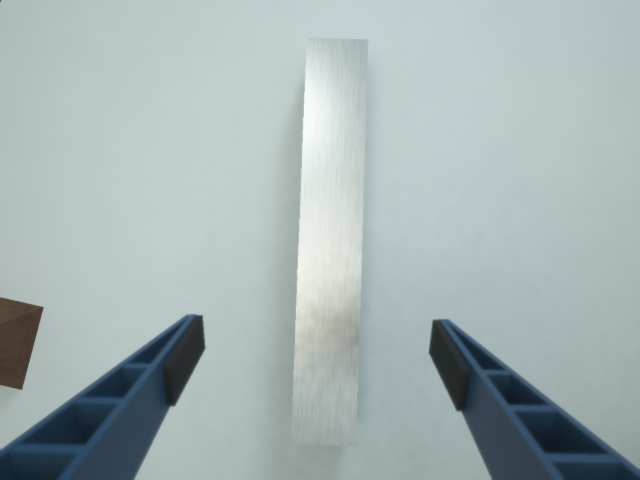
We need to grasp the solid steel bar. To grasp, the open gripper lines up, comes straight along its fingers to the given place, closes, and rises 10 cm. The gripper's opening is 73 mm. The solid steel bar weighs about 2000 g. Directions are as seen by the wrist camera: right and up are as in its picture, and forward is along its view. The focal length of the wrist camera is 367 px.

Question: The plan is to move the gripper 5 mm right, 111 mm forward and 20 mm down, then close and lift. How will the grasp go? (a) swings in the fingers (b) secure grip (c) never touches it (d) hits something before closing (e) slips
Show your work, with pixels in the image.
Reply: Open fingertips: [268, 320] and [384, 322]
Their height above the table: 9 mm
Way in: clear.
The fingers overlap it by 25 mm from their tips.
Width at the pads: 36 mm
Once gripped, the pads press on it head-on.
Weight: about 2000 g
Center of mass: [329, 237]
That's more twist than the pads can resist.
Answer: a

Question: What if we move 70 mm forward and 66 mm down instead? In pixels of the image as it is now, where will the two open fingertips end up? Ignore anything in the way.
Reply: [247, 426] and [389, 429]
